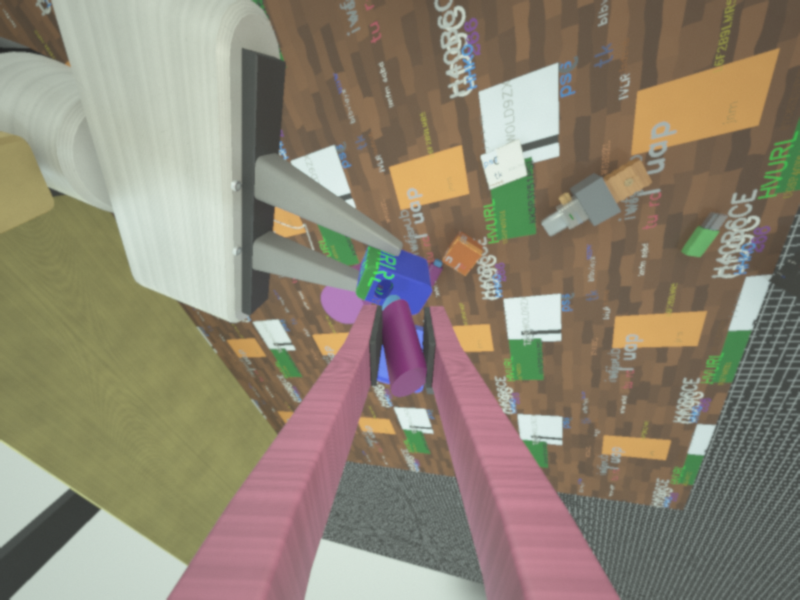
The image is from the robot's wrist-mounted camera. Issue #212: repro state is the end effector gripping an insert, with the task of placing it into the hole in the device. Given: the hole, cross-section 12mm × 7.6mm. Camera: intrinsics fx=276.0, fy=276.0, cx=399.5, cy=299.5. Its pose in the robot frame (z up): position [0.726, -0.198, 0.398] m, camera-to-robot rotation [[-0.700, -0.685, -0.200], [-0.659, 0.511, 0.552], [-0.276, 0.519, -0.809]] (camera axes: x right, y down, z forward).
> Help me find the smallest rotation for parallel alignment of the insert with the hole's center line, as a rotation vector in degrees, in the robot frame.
[-4, 11, 0]

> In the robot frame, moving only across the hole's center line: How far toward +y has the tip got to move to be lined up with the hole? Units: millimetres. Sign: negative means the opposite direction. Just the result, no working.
2.4

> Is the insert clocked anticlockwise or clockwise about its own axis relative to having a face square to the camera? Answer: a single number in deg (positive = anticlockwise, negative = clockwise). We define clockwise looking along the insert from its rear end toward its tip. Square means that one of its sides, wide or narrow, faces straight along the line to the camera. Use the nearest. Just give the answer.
-32

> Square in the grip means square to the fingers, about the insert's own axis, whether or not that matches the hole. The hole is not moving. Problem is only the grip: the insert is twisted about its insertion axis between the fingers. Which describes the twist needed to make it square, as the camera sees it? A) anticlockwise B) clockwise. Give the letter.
A

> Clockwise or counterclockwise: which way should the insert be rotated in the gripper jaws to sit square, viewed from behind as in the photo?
Counterclockwise

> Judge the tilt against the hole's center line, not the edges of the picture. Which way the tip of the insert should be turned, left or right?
It should be turned to the right.

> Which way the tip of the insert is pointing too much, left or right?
It points too much to the left.

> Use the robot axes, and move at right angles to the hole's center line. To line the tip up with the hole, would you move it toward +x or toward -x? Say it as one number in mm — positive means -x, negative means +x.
-2.5

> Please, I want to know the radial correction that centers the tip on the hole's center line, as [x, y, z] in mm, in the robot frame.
[2.5, 2.4, 1.0]

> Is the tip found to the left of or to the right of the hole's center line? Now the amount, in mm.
3.6 mm right

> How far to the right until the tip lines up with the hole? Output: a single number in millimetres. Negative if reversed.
-3.6

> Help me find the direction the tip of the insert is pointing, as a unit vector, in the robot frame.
[0.46, 0.16, -0.87]

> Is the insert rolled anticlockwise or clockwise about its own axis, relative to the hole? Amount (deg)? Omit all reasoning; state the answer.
0°

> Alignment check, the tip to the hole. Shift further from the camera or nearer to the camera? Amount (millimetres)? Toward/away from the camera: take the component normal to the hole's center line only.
0.3 mm further

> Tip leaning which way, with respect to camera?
Toward the camera.

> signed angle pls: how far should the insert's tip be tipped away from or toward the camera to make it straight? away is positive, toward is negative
+4°

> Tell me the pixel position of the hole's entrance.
x=383, y=289

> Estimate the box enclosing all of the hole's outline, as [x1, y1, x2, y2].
[374, 279, 393, 298]

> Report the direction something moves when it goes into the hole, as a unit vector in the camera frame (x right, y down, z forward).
[0.00, -0.64, 0.77]

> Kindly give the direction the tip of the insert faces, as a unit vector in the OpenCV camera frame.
[-0.19, -0.69, 0.70]

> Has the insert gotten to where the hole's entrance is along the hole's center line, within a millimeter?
no

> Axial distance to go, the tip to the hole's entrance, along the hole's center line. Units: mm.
10.3 mm

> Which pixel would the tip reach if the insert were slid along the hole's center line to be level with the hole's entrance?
x=391, y=289
